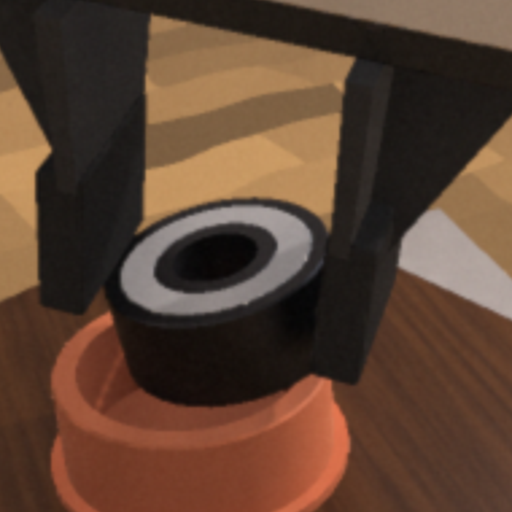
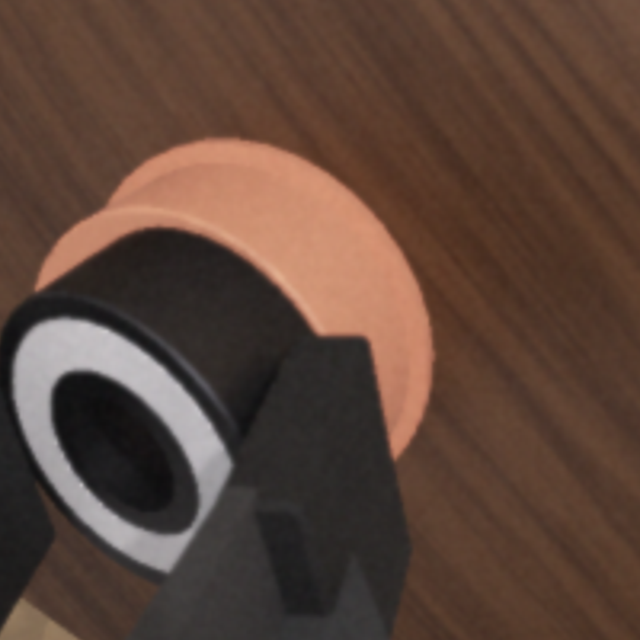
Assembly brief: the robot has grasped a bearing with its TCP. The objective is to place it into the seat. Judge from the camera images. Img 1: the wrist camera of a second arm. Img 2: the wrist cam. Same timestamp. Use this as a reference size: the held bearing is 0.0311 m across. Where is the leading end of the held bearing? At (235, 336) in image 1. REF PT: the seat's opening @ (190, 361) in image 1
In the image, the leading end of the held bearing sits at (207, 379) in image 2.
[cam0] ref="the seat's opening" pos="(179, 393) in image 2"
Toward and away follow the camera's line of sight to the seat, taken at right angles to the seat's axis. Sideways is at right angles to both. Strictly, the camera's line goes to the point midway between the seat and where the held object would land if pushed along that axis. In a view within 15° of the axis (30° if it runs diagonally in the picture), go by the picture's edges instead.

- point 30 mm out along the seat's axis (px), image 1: (168, 167)
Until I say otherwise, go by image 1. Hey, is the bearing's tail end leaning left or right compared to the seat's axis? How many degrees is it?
8° left
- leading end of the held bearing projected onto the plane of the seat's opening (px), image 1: (237, 351)
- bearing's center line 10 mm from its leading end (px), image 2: (142, 436)
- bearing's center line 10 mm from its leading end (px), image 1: (220, 276)
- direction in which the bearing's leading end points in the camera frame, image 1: [0.20, 0.83, 0.53]
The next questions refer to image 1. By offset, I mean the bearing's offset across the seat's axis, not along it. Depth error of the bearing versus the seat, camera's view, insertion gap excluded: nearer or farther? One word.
farther
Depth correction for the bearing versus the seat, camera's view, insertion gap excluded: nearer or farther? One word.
nearer
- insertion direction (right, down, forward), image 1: [0.07, 0.86, 0.51]
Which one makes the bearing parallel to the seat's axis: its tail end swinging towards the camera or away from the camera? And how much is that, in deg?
1° away
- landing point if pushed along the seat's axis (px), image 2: (221, 366)
